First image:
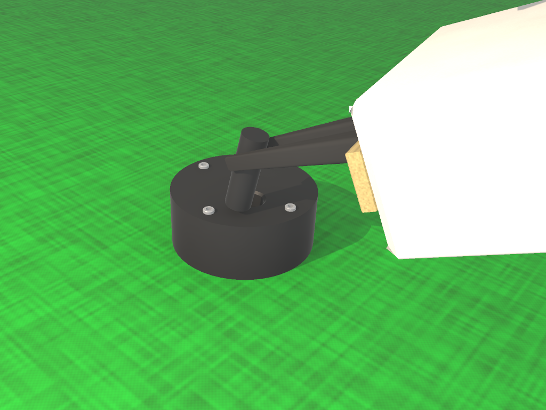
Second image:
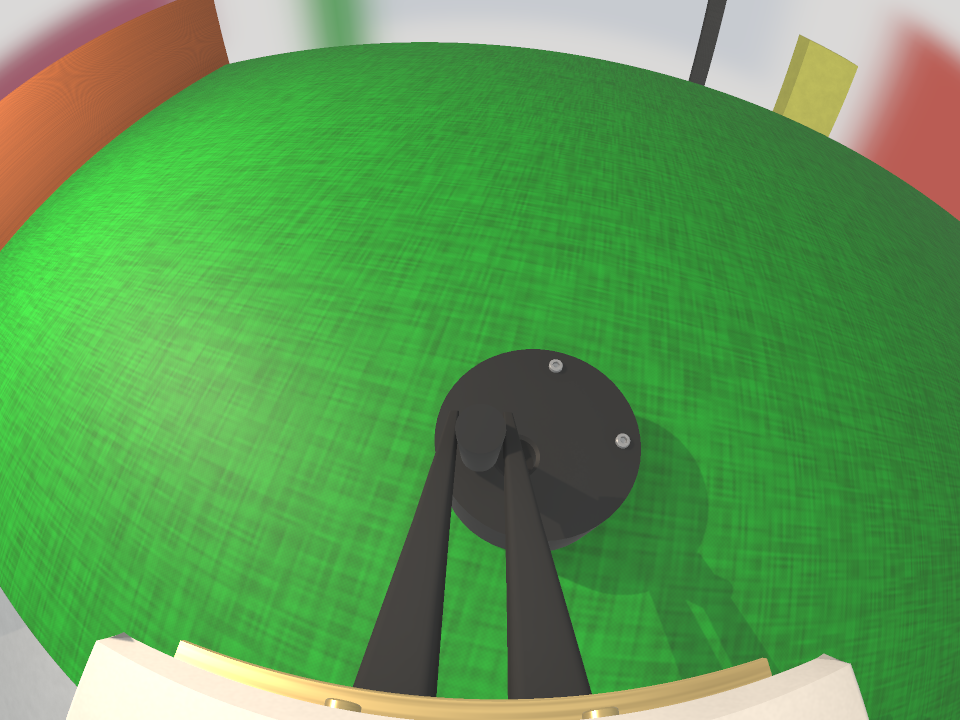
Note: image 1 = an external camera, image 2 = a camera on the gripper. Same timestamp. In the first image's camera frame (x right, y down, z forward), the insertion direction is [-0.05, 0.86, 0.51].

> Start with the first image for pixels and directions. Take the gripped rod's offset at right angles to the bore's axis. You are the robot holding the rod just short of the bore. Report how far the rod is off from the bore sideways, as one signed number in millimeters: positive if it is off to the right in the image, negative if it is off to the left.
-5.8 mm

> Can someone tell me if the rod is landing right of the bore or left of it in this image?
It's landing left of it.

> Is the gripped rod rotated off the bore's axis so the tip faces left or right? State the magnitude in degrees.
left, 10°

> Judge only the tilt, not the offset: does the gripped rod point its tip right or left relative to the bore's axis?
left

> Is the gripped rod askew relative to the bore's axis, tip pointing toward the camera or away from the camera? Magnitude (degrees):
away, 6°

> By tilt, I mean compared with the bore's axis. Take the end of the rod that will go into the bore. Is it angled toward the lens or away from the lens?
Away from the lens

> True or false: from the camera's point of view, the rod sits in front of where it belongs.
True

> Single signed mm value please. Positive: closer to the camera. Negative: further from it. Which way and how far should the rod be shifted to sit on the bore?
-11.9
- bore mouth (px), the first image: x=249, y=198
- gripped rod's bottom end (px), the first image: x=238, y=203
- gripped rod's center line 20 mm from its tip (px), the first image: x=246, y=170
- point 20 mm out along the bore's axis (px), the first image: x=250, y=163
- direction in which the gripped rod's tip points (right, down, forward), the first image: [-0.23, 0.79, 0.57]
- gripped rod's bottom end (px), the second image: x=479, y=453
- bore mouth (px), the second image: x=516, y=456
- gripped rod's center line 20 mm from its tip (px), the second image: x=479, y=442
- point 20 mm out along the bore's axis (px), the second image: x=521, y=433
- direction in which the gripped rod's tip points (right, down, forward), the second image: [-0.01, 0.38, 0.93]
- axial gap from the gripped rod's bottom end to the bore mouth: 3.9 mm
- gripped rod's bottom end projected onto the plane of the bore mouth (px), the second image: x=479, y=457
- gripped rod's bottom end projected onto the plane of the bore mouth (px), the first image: x=237, y=210
